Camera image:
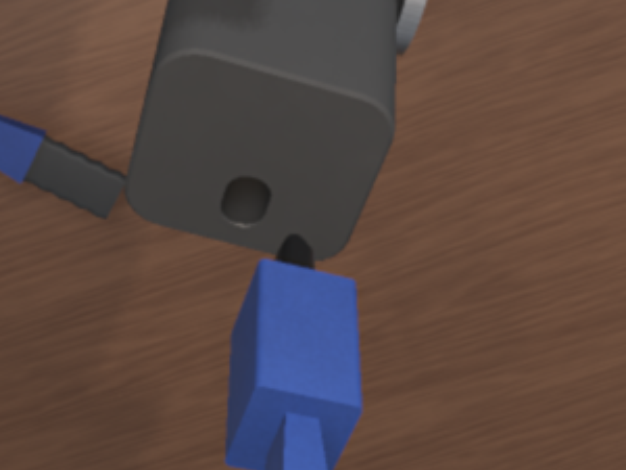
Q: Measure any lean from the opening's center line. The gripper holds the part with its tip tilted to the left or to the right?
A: The tip is tilted to the left.

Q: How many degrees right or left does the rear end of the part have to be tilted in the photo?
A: 3.3° left.

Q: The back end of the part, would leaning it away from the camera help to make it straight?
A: Yes

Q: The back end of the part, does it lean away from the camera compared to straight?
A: No

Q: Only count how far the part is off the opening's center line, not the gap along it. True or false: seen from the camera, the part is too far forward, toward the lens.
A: False

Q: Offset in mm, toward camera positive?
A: -1 mm

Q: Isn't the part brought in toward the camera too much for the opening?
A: No

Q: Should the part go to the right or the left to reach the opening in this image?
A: The left

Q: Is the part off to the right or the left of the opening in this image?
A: The right
